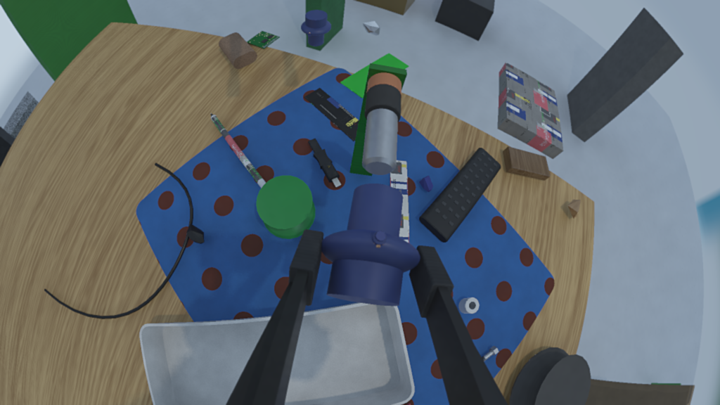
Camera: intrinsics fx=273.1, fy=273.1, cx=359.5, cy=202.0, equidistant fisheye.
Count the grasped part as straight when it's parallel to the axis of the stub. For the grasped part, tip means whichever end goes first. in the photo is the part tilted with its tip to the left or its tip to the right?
right
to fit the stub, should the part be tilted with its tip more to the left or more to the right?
left
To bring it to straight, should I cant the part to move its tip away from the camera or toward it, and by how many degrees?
Tip toward the camera, 3°
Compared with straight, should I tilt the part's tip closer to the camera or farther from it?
Closer to the camera.
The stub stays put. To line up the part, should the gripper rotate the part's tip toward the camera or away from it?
Rotate the tip 3° toward the camera.
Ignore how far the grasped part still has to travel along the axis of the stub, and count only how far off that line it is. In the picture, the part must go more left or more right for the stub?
More left
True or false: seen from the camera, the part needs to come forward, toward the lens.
False
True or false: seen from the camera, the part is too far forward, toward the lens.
True
